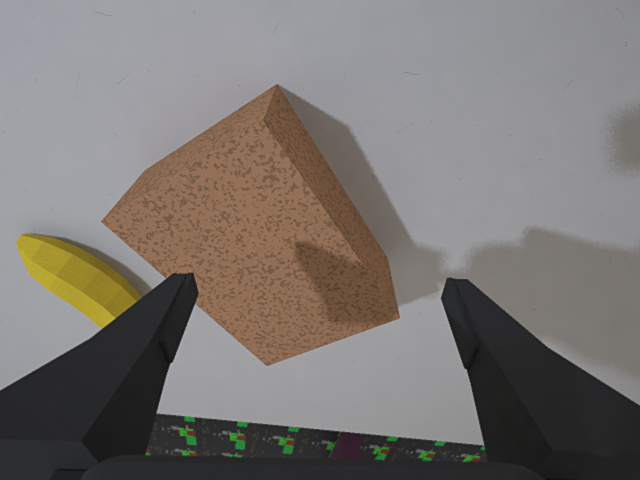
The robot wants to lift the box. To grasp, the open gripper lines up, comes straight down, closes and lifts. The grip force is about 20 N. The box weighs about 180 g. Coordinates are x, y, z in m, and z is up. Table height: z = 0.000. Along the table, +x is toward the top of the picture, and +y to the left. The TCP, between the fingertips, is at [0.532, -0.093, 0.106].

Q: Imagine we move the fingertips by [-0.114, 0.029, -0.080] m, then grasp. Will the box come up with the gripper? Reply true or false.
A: false

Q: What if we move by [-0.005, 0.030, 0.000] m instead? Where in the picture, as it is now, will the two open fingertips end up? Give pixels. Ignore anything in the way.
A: [118, 291] and [359, 296]

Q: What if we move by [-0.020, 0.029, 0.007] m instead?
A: [126, 333] and [360, 338]

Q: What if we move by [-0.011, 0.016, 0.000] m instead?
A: [161, 303] and [395, 308]

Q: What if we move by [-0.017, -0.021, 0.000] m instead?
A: [259, 315] and [488, 320]
